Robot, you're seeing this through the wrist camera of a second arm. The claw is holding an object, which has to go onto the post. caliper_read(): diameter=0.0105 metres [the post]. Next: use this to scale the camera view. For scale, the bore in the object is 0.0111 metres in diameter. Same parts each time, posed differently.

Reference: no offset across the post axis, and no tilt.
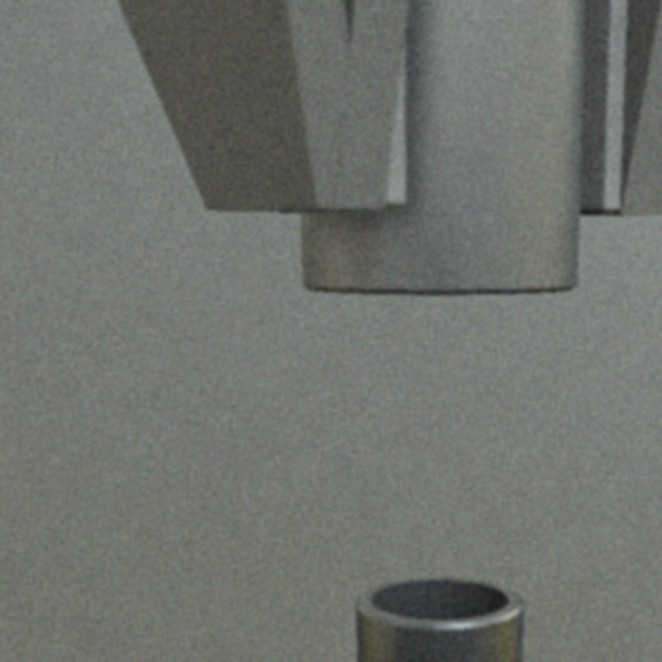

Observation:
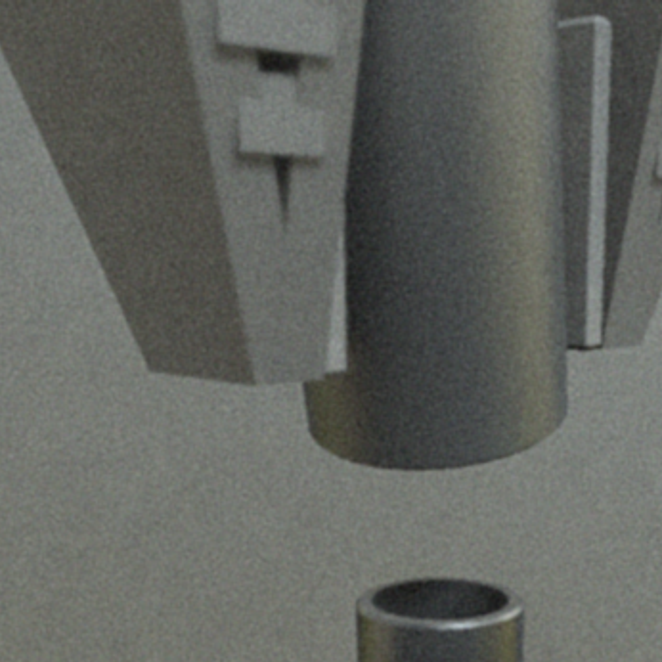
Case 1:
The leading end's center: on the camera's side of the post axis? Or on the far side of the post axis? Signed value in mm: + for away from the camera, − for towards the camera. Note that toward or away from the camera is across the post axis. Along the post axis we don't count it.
2
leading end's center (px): (438, 416)
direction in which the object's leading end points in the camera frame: [0.08, 0.87, 0.48]

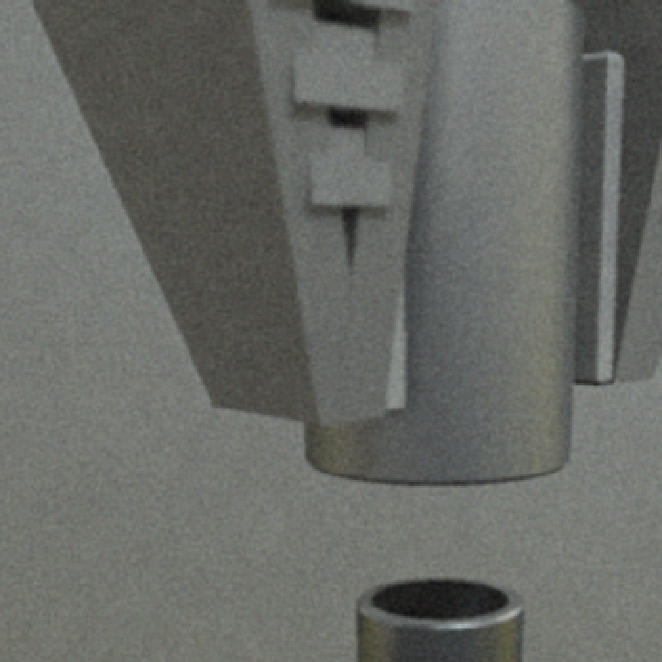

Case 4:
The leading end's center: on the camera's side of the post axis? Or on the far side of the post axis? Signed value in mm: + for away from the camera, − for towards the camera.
0
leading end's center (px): (438, 460)
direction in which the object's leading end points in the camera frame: [0.00, 0.97, 0.26]
